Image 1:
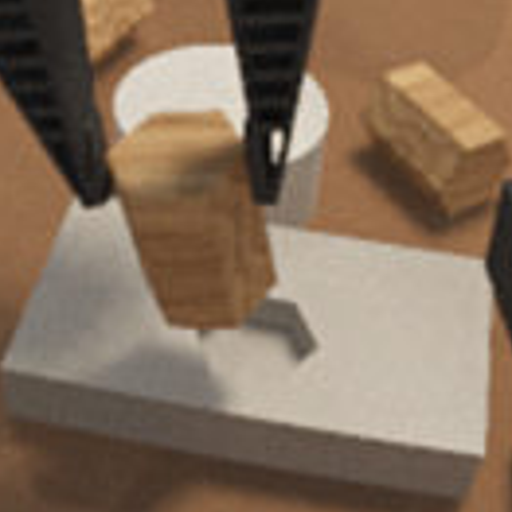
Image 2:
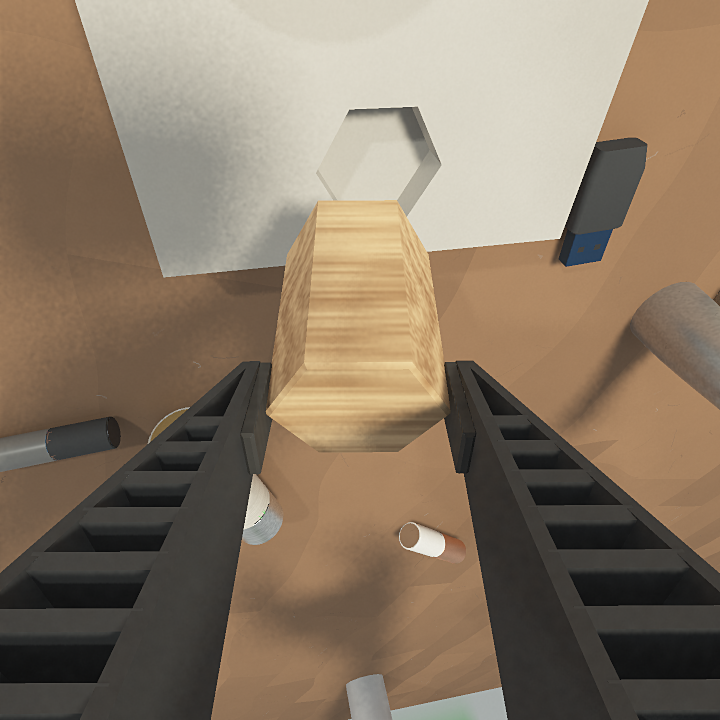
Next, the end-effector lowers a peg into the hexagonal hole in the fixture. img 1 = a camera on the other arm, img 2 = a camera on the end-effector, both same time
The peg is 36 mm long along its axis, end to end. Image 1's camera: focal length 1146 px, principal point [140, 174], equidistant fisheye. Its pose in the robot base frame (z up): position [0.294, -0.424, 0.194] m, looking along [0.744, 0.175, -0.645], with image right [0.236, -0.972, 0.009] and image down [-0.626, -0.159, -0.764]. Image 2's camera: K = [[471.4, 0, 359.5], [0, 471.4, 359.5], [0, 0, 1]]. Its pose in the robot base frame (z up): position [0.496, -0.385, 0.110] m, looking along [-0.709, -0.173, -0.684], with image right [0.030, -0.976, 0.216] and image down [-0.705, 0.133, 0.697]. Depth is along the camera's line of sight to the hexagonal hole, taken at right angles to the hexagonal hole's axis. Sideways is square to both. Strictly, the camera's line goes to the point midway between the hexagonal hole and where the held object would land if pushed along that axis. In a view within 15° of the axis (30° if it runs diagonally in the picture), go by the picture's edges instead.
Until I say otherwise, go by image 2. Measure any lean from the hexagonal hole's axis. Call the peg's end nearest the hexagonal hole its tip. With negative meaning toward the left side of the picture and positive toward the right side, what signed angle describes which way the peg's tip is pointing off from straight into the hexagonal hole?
+14°
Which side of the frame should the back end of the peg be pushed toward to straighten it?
Right
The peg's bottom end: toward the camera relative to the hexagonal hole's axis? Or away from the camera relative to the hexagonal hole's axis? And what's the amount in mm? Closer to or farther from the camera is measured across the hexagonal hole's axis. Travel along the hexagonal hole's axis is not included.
2.0 mm away
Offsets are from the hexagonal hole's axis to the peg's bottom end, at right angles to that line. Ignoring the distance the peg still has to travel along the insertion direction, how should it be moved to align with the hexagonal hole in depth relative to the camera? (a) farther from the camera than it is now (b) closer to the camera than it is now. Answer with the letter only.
b
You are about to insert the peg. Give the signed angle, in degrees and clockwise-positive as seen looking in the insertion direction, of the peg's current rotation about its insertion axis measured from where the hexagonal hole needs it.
-2°
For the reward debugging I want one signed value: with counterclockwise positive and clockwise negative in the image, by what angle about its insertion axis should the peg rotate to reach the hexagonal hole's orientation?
-2°
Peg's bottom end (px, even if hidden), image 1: [212, 284]
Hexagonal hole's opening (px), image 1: [255, 335]
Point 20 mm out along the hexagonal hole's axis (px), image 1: [263, 268]
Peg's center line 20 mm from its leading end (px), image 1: [192, 214]
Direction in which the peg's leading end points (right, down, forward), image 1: [0.22, 0.71, 0.67]
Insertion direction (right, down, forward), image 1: [-0.01, 0.76, 0.65]
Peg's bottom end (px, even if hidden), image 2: [357, 252]
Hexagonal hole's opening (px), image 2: [380, 169]
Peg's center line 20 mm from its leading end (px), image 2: [358, 332]
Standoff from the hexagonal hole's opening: 20.0 mm
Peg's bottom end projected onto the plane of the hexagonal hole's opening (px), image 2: [338, 202]
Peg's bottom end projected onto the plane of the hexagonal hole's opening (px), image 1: [206, 351]
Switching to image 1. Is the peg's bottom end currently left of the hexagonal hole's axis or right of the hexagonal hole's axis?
Left
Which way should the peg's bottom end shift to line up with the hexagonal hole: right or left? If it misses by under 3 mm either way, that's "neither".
Right
